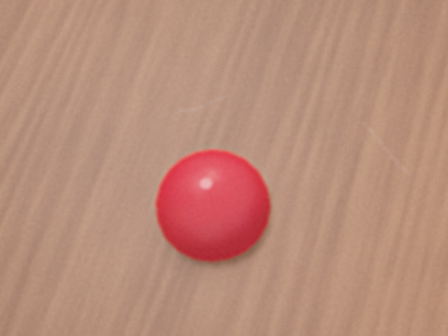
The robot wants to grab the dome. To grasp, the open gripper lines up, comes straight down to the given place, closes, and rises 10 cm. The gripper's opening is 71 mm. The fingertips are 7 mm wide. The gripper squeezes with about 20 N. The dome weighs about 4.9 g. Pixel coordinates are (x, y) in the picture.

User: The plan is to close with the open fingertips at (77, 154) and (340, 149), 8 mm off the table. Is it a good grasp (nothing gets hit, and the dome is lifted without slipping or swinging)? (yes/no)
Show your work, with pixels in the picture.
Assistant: Way in: clear.
The fingers overlap it by 5 mm from their tips.
They meet a corner or a slope.
That's too steep for friction to hold.
Answer: no
